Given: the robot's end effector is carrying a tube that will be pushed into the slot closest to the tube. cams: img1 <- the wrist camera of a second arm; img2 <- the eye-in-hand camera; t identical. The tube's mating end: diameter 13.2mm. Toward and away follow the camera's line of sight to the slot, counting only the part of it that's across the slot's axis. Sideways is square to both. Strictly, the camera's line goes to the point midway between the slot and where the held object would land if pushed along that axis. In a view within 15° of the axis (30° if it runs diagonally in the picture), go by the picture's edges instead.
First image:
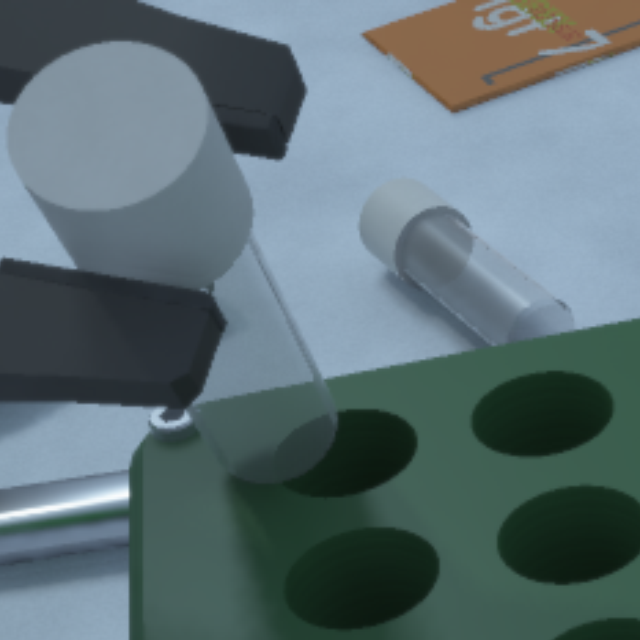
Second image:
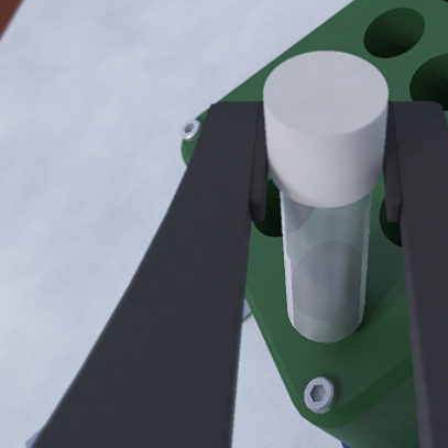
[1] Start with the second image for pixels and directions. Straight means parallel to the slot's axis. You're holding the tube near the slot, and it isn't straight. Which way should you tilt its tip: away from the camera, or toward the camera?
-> toward

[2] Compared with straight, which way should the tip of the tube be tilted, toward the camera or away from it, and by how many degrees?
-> Toward the camera, 11°

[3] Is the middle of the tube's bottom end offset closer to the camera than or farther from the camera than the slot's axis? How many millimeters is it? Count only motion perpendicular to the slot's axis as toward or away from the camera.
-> 5.5 mm closer

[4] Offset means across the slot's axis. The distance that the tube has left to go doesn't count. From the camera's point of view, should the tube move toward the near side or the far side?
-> Toward the far side.

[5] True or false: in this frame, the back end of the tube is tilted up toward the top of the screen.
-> True

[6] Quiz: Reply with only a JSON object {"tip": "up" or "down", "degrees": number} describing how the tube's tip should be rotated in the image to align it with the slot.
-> {"tip": "up", "degrees": 24}

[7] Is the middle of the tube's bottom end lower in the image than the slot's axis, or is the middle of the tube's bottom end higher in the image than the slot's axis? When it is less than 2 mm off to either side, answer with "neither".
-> lower

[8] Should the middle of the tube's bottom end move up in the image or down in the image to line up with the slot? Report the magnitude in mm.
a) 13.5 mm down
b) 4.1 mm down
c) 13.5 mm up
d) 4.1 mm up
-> d

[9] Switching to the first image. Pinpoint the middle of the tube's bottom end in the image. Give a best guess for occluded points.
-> [275, 429]

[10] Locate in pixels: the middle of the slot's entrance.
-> [345, 452]

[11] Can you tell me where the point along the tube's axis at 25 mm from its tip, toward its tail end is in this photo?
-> [203, 300]

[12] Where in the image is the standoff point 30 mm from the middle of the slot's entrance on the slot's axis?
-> [275, 192]

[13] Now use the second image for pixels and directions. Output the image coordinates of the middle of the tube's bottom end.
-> [325, 309]

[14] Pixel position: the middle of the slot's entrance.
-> [327, 278]

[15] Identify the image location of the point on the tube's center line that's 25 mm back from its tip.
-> [325, 218]

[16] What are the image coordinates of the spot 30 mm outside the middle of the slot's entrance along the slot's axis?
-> [246, 201]

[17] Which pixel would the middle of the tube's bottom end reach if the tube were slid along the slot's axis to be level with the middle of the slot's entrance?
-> [332, 315]

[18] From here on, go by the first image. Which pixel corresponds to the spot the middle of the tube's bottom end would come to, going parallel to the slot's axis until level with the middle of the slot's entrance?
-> [281, 450]

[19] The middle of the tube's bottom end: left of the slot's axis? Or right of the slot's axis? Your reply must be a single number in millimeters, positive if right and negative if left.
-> -6.2

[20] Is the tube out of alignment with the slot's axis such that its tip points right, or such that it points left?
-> right

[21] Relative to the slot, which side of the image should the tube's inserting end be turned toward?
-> Left
